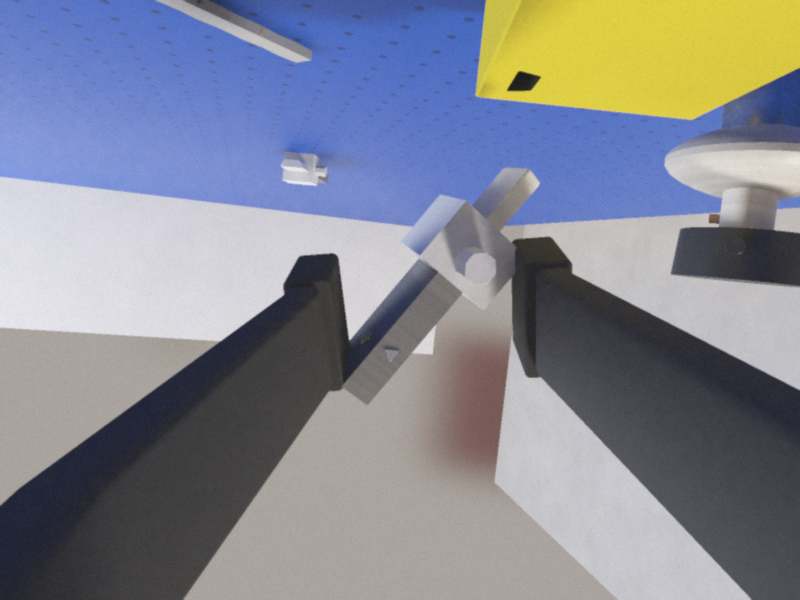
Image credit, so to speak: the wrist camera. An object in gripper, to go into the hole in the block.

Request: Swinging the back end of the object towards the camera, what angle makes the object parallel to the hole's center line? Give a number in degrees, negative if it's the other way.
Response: -7

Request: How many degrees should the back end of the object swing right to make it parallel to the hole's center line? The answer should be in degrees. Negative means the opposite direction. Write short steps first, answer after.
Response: Tip at [523, 175]
50 mm back along its center line: [385, 338]
If it were straight, that would be at [498, 386]
The difference has a component of 116.1 px left
At about 4.22 px/mm, that's 116.1 / 4.22 = 27.5 mm
Its back end leans asin(27.5 / 50) = 33° that way, so its tip points right
Answer: 33

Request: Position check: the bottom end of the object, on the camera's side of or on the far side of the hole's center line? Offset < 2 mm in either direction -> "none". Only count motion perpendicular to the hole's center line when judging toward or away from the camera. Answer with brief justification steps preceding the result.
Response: Tip at [523, 175], hole at [524, 82]
Gap along the axis ≈ 19.9 mm
Pushed straight in, it lands at [533, 88]
Its miss has a component of 5.5 px away from the camera
Scale that way ≈ 1.35 px/mm
Offset = 5.5 / 1.35 = 4.1 mm
Answer: Far side

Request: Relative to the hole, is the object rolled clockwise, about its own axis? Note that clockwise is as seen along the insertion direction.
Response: Yes

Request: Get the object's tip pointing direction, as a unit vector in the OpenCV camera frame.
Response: [0.64, -0.76, -0.04]
